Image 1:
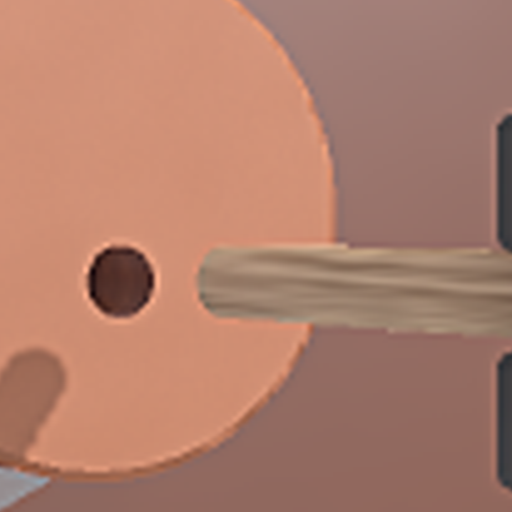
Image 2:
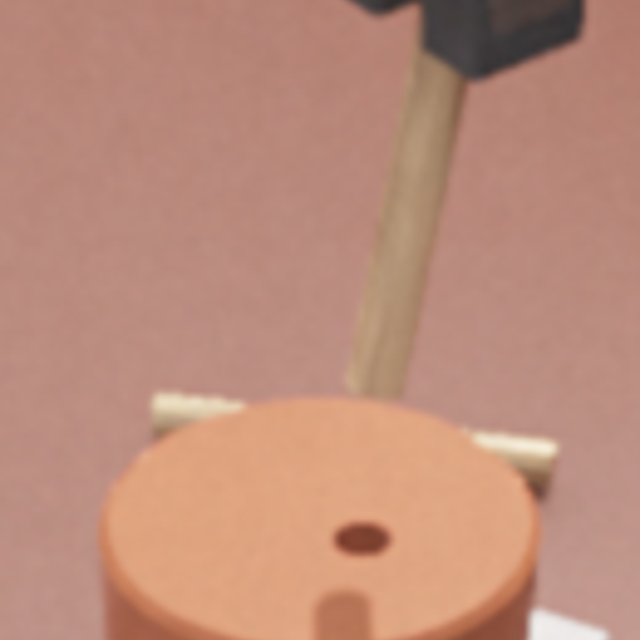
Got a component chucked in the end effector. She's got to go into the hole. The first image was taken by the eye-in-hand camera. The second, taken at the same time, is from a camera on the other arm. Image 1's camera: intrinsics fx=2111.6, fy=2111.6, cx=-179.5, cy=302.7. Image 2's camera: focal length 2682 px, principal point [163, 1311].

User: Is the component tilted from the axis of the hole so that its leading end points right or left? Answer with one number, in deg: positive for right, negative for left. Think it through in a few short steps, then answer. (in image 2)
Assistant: Leading end at [375, 386]
30 mm back along its center line: [435, 91]
If it were straight, that would be at [386, 99]
The difference has a component of 48.4 px right
At about 10.66 px/mm, that's 48.4 / 10.66 = 4.5 mm
Its rear end leans asin(4.5 / 30) = 9° that way, so its leading end points left
Answer: -9

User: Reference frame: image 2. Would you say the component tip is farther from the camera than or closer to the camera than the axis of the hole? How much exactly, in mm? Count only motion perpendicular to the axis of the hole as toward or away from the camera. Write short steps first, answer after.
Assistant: Image 2: leading end at [375, 386], hole at [362, 539]
Image 1: leading end at [226, 281], hole at [120, 281]
Let g be the gap along the axis, d the offset away from image 2's camera, and s the offset to the right in image 2
s ≈ 0.7 mm
In image 2 it looks 15.1 mm out along the axis: 0.82 g + 0.57 d = 15.1
In image 1 it looks 0.0 mm across the axis (down is positive): -0.81 d + 0.59 s = 0.0
Solving: g = 18.1 mm, d = 0.5 mm
Answer: 0.5 mm farther

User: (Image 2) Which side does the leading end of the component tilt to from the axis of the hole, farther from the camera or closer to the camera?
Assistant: Closer
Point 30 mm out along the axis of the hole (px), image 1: [291, 281]
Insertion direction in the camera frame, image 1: [-0.30, -0.01, 0.96]
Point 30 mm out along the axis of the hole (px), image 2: [372, 279]
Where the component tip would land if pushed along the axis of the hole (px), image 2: [369, 536]
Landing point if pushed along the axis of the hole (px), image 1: [130, 281]

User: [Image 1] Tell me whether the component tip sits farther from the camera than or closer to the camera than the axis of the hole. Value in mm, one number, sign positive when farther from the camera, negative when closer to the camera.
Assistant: 0.9

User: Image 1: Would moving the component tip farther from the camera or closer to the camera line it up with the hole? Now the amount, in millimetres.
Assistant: 0.9 mm closer
